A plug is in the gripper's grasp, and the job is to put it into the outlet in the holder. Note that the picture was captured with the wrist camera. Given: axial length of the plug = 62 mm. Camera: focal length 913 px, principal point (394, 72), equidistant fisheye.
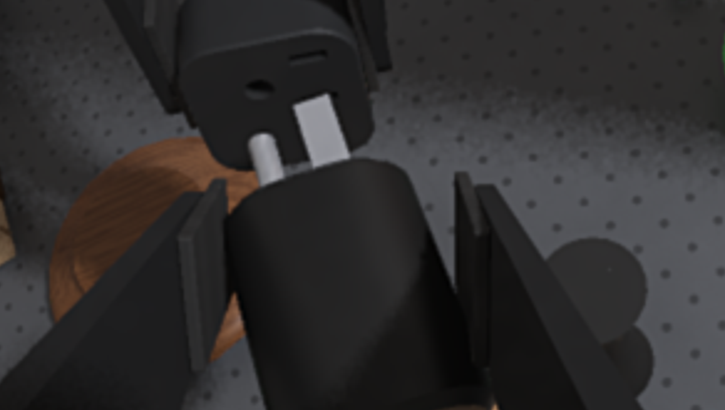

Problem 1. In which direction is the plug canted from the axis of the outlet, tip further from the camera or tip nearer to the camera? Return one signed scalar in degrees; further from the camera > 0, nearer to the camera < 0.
-1
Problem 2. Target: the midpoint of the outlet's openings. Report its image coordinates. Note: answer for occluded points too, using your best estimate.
(288, 84)
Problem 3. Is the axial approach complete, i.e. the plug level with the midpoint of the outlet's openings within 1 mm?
no
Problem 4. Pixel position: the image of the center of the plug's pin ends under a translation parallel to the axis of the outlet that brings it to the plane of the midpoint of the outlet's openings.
(285, 73)
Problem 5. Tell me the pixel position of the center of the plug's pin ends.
(290, 130)
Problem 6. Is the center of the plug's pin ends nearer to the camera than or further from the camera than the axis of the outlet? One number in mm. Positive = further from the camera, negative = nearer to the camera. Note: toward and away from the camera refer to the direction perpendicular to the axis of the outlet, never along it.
-3.3
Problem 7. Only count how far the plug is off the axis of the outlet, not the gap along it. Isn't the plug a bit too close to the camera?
Yes
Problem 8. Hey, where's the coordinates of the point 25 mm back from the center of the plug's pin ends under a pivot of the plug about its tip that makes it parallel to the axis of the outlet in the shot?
(303, 248)
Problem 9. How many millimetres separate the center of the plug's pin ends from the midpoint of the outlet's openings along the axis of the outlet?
14.0 mm
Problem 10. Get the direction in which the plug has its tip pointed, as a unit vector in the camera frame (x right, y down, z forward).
[-0.31, -0.73, 0.62]
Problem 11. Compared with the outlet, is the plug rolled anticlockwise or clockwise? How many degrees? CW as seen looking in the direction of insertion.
0°
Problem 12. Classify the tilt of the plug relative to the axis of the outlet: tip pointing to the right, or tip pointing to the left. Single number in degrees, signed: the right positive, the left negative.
-9
